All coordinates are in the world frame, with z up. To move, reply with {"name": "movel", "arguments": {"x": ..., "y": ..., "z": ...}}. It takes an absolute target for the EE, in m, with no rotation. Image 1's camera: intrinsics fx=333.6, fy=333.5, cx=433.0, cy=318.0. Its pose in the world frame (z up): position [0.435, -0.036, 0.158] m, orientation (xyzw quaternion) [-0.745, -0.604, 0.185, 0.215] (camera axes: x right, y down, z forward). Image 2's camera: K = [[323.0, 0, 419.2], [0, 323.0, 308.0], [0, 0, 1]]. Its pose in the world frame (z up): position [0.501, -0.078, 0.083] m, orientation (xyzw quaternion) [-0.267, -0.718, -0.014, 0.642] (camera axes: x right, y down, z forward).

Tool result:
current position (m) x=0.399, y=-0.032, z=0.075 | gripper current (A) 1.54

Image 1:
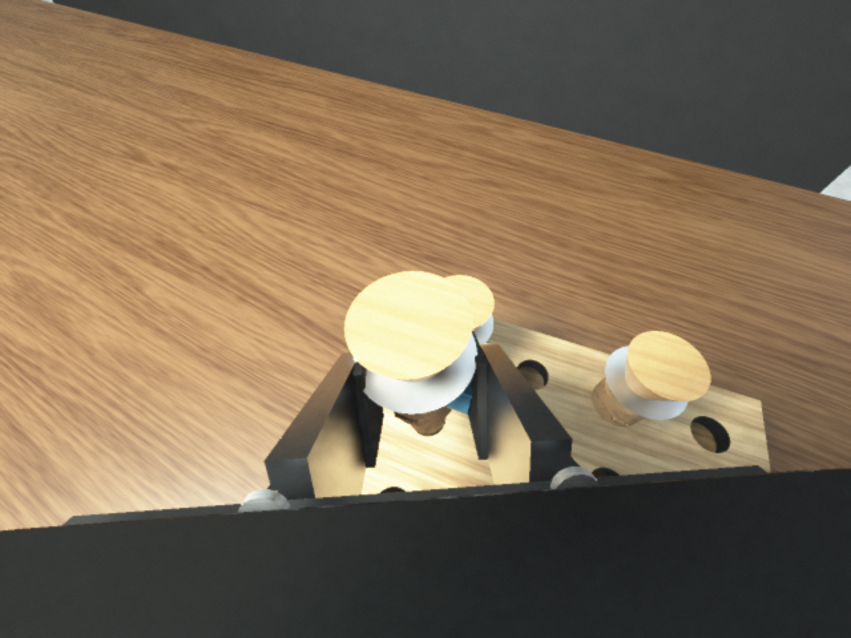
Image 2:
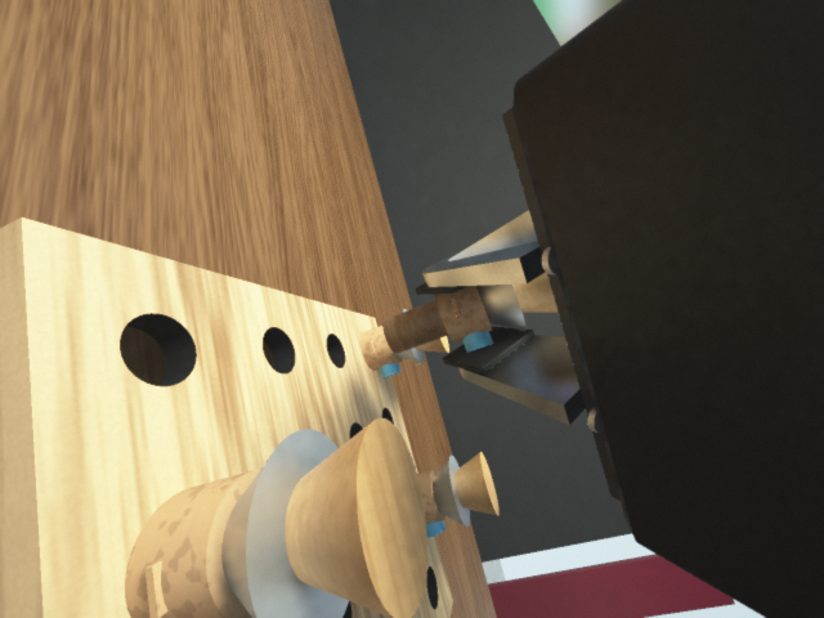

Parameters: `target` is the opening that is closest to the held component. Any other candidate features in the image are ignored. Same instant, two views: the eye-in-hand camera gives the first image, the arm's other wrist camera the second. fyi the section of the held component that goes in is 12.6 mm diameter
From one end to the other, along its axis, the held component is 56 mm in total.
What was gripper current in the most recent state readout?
1.54 A

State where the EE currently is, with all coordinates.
x=0.399, y=-0.032, z=0.075

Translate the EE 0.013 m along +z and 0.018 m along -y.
{"name": "movel", "arguments": {"x": 0.399, "y": -0.050, "z": 0.088}}
